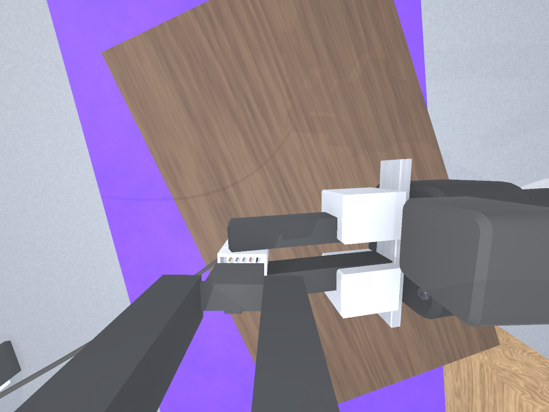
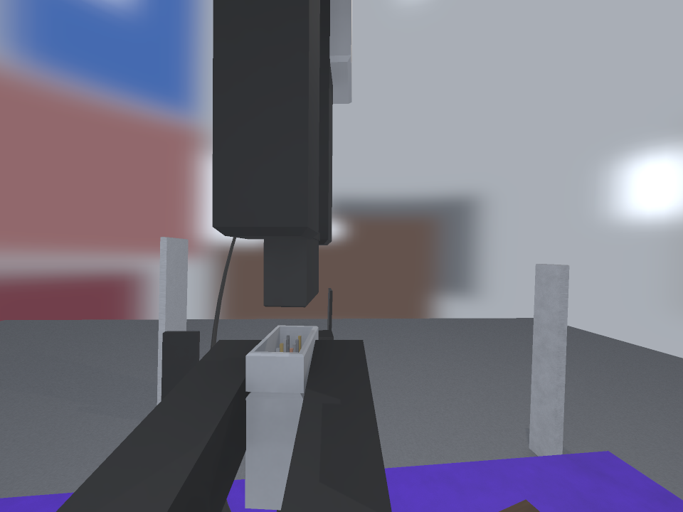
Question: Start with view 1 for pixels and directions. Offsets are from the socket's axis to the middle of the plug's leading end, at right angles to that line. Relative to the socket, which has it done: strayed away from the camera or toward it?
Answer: toward
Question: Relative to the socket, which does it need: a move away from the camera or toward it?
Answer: away
